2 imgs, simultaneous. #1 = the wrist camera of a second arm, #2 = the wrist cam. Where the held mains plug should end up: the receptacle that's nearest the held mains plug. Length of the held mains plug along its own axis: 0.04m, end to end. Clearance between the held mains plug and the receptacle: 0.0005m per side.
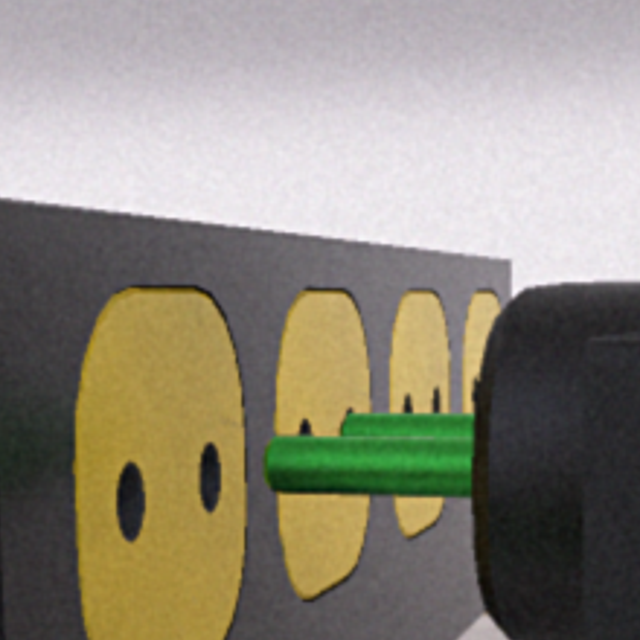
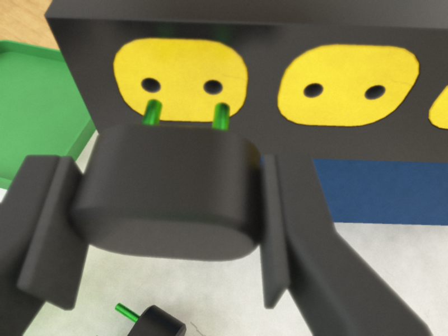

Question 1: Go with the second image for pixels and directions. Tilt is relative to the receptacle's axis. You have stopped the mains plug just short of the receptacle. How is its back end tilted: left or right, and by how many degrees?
Left, 3°

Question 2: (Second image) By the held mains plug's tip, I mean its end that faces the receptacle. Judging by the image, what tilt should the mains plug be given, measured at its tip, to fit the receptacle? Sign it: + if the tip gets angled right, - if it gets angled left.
-3°

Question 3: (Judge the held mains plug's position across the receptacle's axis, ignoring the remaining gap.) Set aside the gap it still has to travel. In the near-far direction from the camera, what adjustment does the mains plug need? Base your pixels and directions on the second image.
Move it farther from the camera.

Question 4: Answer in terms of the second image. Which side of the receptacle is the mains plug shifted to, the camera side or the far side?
The camera side, 3.3 mm.

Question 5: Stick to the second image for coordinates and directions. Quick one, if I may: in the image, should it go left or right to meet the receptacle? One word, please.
left

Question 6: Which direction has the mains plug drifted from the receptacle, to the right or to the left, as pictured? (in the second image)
It has drifted to the right.

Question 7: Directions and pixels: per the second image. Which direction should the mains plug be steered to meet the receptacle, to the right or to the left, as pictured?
It should be steered to the left.
